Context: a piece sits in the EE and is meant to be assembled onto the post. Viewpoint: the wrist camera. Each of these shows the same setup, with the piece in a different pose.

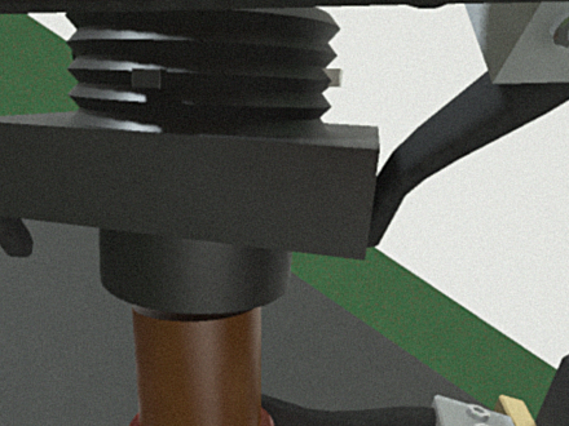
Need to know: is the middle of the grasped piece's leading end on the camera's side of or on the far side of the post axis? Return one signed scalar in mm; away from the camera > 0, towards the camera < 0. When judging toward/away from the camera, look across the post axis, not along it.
0.1
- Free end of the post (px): (196, 299)
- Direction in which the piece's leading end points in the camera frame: [-0.04, 0.95, 0.31]

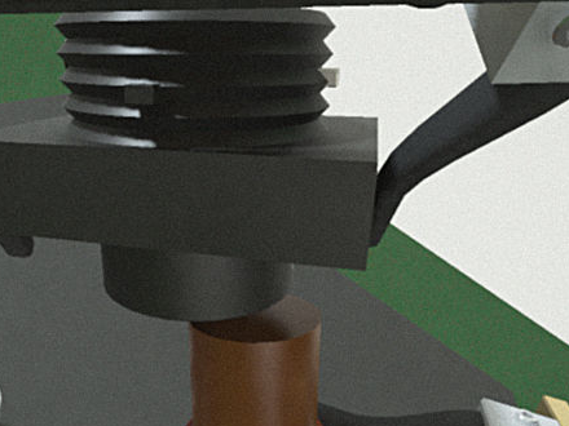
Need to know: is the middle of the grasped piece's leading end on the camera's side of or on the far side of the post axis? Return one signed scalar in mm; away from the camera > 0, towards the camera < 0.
3.8
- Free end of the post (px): (253, 313)
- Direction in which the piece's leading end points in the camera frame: [0.00, 0.93, 0.37]

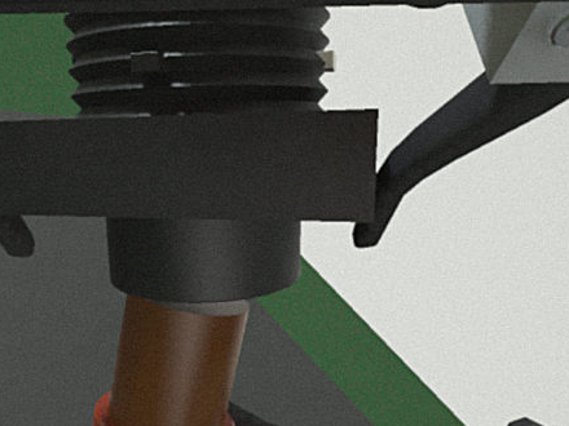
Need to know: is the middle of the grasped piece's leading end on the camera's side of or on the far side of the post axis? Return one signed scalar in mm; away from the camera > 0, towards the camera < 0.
-5.3
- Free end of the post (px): (189, 294)
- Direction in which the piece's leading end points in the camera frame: [0.02, 0.97, 0.24]

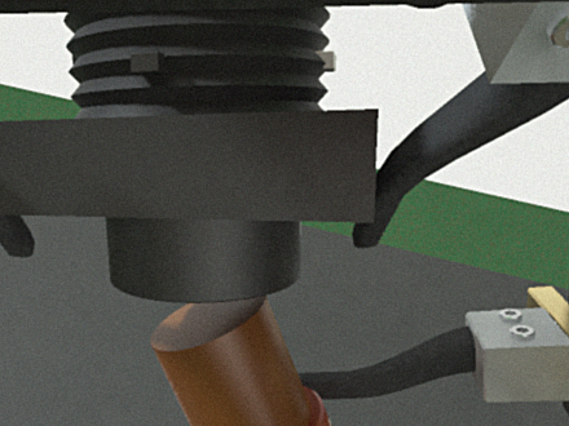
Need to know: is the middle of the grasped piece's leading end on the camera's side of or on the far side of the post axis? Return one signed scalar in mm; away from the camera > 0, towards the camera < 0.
-2.4
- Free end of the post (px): (207, 316)
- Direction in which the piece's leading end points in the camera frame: [0.02, 0.97, 0.24]
